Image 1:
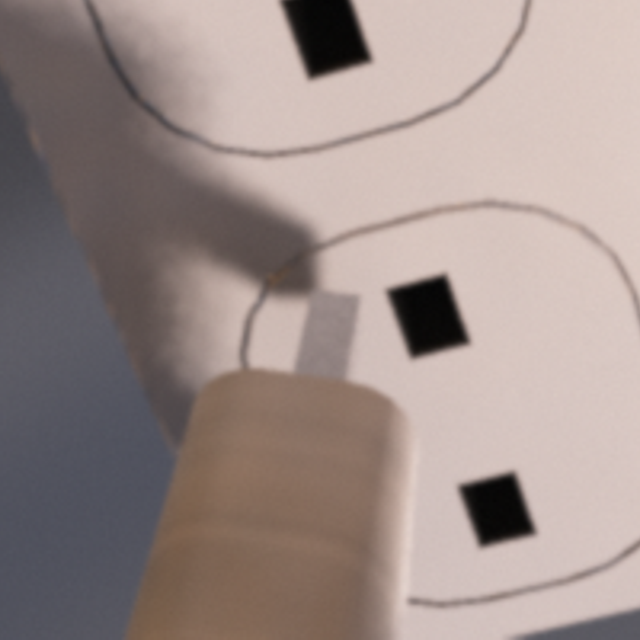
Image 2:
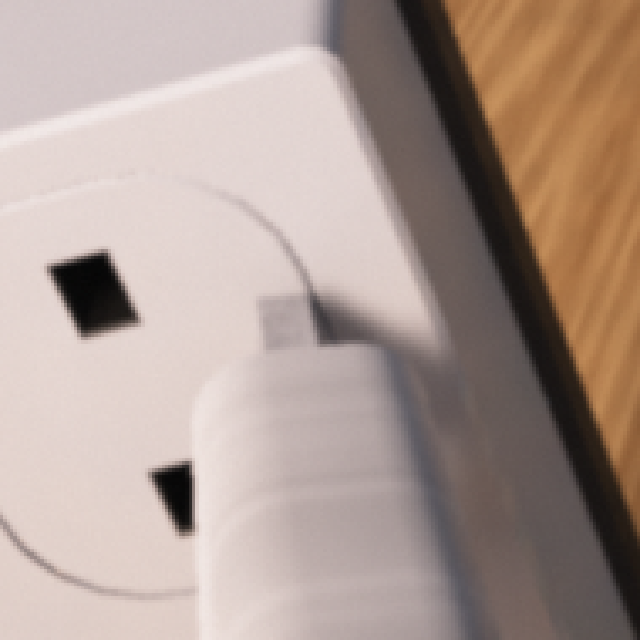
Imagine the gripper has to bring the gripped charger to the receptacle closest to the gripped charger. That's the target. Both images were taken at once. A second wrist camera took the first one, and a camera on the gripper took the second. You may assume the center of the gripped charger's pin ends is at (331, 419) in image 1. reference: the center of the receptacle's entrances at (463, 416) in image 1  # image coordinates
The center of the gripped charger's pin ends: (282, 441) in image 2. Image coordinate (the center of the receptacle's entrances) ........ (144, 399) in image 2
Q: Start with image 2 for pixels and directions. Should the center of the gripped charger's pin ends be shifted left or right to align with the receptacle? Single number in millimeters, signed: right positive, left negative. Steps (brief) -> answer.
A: Tip at (282, 441), receptacle at (144, 399)
Gap along the axis ≈ 2.7 mm
Pushed straight in, it lands at (284, 418)
Its miss has a component of 141.3 px right
Scale that way ≈ 12.06 px/mm
Offset = 141.3 / 12.06 = 11.7 mm
Final answer: -11.7

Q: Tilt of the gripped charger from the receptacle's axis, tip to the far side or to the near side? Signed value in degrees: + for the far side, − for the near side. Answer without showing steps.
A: 5

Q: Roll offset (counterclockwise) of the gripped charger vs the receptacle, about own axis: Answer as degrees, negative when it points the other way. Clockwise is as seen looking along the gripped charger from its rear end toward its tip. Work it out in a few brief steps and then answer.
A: Across its tip, its midline runs from (258, 444) to (307, 439)
Matched to the receptacle, that would run from (259, 450) to (305, 432)
So it's rolled about 19° clockwise
Final answer: -19

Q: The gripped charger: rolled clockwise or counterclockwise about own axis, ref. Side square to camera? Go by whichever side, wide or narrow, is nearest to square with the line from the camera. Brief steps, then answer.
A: Across its tip, its midline runs from (258, 444) to (307, 439)
Square to the camera, that would run from (258, 446) to (306, 436)
So it's rolled about 8° clockwise
Final answer: Clockwise
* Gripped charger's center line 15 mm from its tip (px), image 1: (304, 560)
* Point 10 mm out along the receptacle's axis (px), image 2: (127, 486)
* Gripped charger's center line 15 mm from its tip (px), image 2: (306, 572)
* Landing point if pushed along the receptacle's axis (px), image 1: (330, 397)
